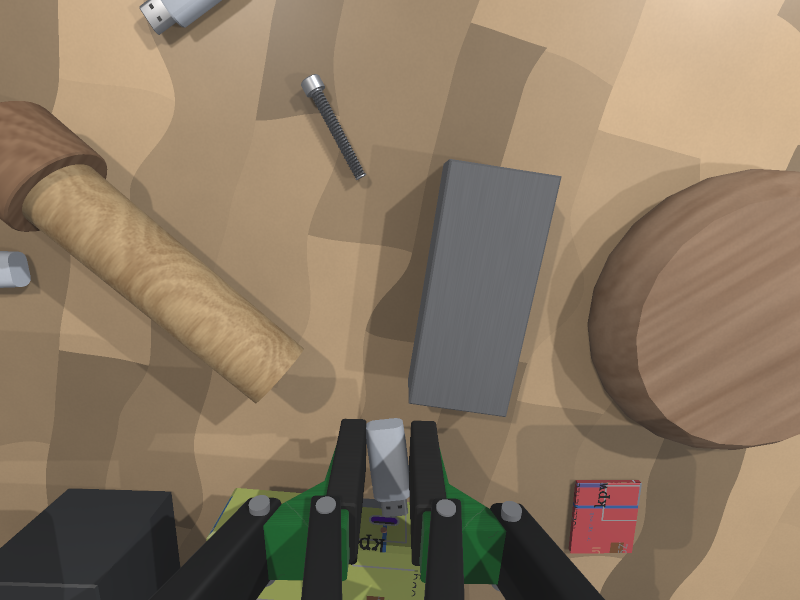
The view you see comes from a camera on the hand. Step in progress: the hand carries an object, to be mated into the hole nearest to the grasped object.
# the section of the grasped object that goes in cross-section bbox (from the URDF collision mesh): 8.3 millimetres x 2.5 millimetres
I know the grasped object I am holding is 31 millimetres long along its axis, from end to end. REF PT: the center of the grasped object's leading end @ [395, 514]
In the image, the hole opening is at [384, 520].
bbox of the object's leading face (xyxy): [382, 510, 408, 517]
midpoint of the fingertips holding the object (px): [388, 445]
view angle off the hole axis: 48 deg
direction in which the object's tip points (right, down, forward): [0.11, 0.98, 0.16]
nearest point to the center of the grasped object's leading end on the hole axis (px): [384, 513]
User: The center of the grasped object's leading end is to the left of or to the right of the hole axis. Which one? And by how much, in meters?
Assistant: right, 0.003 m
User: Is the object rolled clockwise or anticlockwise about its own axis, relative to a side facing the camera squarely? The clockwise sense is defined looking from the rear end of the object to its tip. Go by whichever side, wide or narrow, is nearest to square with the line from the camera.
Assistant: clockwise
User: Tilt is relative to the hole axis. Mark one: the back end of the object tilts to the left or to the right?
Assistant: left
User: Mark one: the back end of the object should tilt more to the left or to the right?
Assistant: right
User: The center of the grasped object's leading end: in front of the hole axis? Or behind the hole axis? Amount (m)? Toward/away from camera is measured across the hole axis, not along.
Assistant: 0.000 m
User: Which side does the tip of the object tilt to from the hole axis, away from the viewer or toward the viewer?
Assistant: toward
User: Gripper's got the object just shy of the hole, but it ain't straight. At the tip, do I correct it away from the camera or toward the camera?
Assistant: Away
